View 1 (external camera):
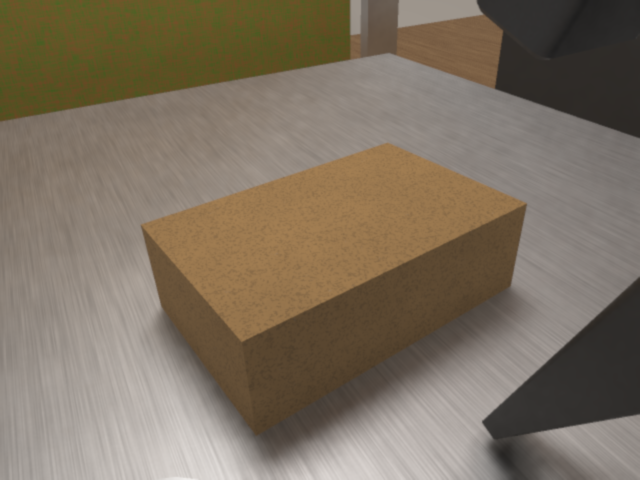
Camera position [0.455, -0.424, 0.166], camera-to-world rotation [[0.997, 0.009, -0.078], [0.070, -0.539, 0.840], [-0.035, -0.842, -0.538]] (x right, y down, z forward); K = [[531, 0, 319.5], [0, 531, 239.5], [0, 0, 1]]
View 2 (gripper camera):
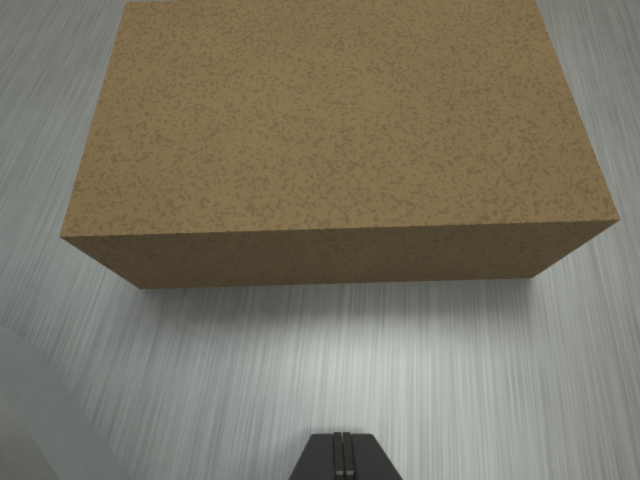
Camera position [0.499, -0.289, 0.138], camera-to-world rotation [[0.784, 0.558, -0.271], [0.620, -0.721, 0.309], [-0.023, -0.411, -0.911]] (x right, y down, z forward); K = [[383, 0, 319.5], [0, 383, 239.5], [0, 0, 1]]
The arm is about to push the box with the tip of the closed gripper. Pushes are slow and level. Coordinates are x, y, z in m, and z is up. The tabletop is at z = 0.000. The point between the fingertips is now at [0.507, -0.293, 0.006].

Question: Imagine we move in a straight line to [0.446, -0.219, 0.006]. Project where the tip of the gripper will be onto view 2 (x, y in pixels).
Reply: [332, 177]

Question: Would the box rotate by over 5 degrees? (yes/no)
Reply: no
